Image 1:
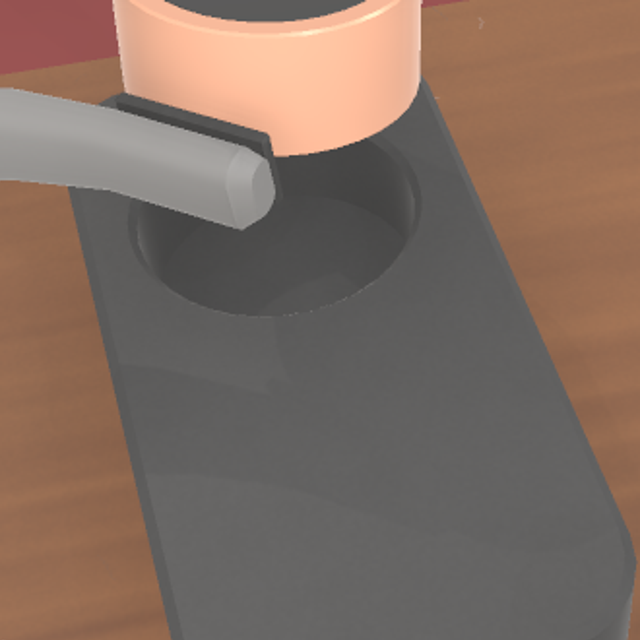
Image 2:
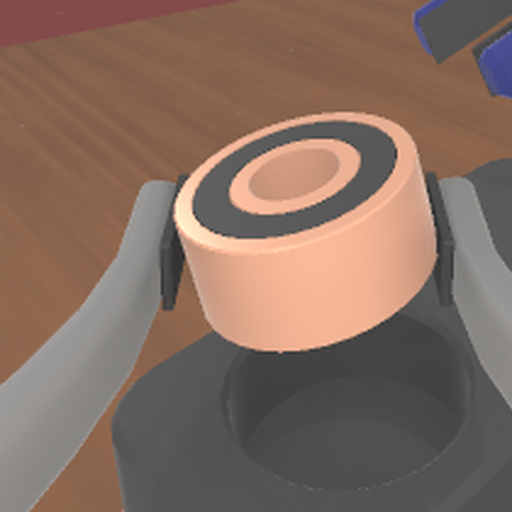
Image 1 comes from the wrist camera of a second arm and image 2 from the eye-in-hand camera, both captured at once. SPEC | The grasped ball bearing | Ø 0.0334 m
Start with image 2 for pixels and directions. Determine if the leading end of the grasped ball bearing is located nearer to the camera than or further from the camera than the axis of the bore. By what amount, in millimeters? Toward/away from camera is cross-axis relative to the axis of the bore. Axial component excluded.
Further, 1.2 mm
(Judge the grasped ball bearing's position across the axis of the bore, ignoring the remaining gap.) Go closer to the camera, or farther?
Closer.
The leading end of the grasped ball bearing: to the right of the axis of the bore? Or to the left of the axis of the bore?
Left
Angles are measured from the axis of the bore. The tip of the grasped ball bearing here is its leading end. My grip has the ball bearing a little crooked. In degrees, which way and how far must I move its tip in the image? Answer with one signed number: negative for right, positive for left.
9°
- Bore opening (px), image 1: (275, 207)
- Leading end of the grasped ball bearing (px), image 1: (272, 73)
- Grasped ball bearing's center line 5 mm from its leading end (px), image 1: (270, 33)
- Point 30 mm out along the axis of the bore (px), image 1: (239, 1)
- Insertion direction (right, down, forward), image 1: [0.01, 0.57, 0.82]
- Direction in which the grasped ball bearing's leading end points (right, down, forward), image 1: [-0.05, 0.69, 0.73]
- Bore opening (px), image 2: (348, 381)
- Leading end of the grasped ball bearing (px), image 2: (319, 262)
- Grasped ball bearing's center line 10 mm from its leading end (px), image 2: (301, 199)
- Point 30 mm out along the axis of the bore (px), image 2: (331, 192)
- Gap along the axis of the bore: 18.9 mm
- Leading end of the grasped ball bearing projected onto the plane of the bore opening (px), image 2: (330, 377)
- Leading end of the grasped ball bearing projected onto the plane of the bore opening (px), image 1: (292, 196)
